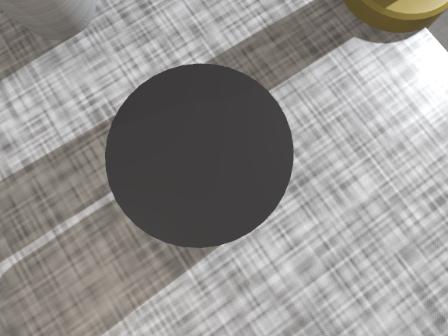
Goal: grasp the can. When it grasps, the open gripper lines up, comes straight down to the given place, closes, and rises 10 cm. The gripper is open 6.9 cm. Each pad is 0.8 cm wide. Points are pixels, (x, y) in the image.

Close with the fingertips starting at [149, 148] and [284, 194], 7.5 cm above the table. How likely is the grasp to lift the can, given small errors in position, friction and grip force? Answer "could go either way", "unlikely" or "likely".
could go either way
